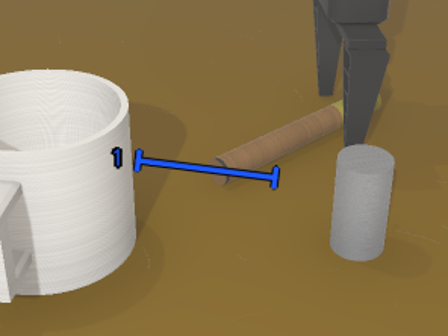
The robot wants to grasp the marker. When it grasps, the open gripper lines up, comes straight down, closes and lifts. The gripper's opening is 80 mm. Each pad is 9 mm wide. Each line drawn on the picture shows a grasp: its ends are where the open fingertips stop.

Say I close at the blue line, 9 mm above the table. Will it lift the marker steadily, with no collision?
No
